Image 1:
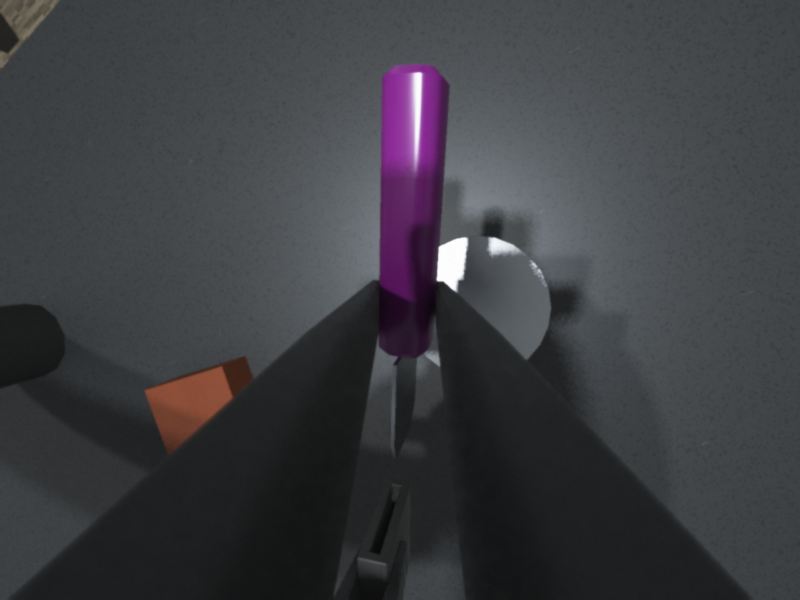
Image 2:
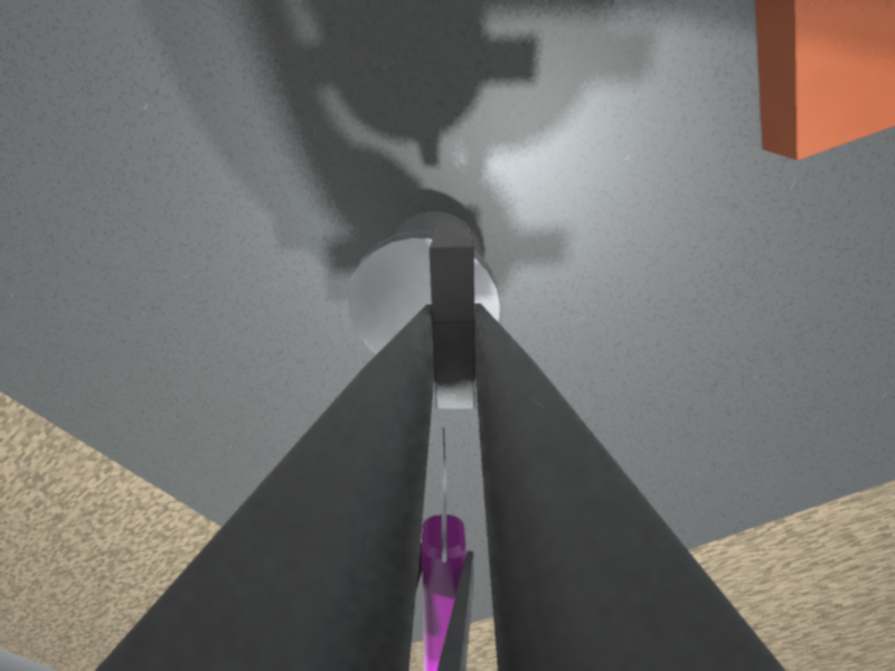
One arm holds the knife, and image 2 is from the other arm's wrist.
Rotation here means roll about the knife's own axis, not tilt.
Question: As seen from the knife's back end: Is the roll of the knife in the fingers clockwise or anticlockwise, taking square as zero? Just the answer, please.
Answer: clockwise
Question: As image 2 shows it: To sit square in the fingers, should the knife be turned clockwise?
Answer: yes
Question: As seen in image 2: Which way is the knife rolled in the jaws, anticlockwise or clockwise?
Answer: anticlockwise
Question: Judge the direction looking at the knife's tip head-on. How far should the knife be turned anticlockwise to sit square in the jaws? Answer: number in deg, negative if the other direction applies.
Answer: -14
